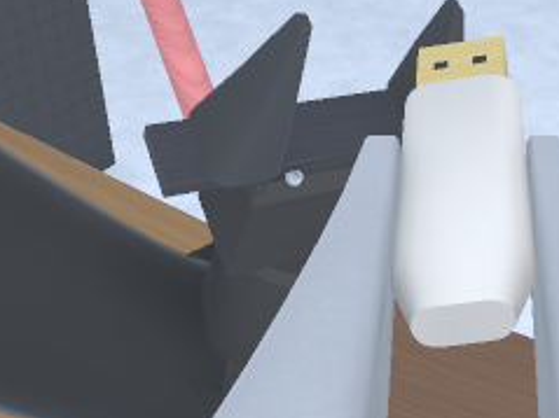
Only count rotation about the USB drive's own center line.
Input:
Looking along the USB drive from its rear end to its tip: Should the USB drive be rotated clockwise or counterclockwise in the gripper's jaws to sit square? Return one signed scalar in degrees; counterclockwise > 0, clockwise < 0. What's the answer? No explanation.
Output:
-10
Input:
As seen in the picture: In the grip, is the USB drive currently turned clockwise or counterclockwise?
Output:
Counterclockwise
